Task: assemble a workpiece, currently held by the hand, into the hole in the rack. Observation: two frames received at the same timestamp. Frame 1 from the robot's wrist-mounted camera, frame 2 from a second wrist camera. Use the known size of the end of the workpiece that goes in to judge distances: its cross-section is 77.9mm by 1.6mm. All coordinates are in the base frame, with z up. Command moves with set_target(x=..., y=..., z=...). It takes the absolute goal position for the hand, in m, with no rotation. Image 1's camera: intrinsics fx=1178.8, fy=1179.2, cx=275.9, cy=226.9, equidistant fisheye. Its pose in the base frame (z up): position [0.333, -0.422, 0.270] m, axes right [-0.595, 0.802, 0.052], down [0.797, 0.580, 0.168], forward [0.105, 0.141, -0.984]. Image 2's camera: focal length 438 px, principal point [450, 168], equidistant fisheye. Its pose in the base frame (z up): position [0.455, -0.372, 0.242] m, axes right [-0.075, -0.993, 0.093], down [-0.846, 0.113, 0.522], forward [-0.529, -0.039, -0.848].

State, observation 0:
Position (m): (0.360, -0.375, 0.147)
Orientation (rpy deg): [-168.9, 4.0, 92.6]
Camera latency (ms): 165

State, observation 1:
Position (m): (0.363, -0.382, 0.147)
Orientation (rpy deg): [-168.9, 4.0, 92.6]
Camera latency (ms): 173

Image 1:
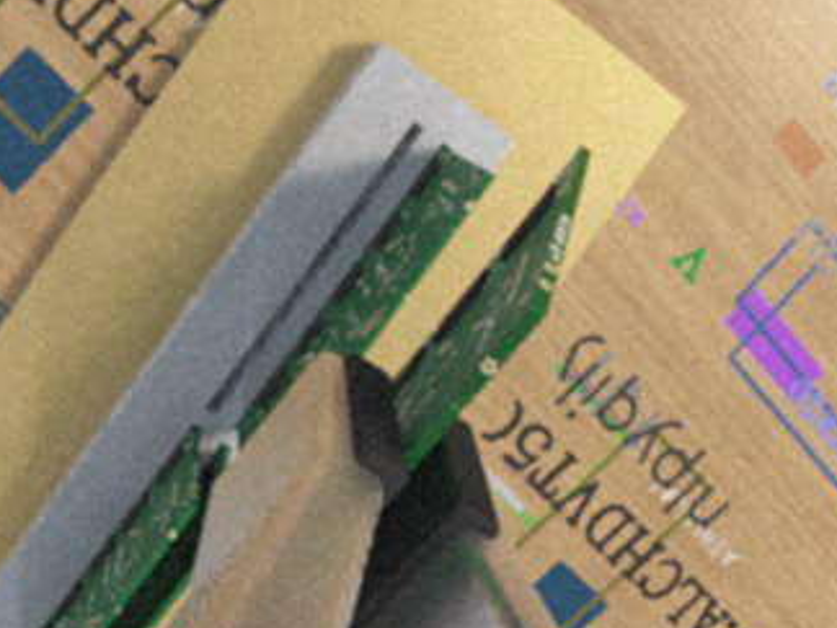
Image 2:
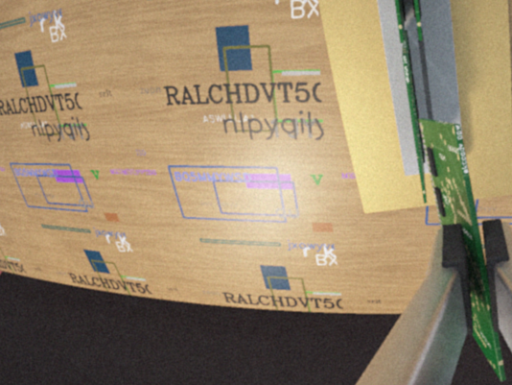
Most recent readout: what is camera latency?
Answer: 173 ms

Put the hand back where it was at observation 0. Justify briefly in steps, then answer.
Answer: Now at (0.363, -0.382, 0.147)
Move by (-0.003, 0.007, 0.000)
x: 0.363 - 0.003 = 0.360
y: -0.382 + 0.007 = -0.375
z: 0.147 + 0.000 = 0.147
Answer: set_target(x=0.360, y=-0.375, z=0.147)

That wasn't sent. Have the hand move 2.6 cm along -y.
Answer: set_target(x=0.363, y=-0.408, z=0.147)
